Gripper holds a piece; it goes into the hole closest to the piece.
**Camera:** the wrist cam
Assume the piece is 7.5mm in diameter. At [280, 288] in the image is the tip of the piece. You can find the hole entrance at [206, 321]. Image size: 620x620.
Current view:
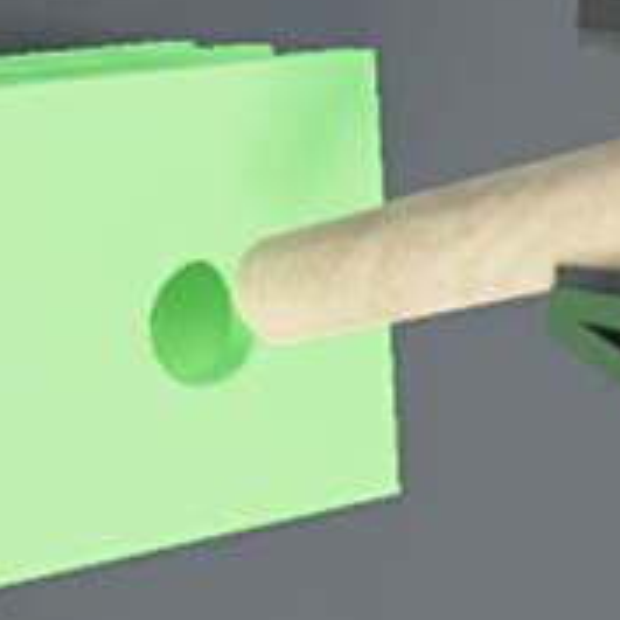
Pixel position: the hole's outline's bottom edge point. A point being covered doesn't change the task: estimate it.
[193, 384]

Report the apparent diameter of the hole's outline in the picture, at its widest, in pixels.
128 px

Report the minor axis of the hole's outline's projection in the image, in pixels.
108 px

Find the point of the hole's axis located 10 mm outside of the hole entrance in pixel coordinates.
[284, 338]

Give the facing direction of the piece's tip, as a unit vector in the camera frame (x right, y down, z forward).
[-0.62, 0.17, 0.77]

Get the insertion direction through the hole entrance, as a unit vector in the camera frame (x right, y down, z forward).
[-0.60, -0.06, 0.79]

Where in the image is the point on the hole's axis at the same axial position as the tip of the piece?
[265, 334]

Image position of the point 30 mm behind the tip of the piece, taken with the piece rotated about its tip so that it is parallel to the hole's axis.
[560, 340]

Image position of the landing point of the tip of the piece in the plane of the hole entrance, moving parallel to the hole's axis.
[221, 277]

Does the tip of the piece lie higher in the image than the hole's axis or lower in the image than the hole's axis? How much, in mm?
Higher, 3.3 mm

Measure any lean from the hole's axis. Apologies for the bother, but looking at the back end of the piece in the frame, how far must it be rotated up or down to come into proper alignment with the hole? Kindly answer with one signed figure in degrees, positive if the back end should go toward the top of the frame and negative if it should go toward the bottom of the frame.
-13°

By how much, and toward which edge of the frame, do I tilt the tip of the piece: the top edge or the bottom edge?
13° toward the top edge

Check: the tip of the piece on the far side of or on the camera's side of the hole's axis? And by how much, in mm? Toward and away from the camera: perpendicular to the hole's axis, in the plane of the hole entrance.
Far side, 0.4 mm

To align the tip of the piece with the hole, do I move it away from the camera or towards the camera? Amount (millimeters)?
Towards, 0.4 mm
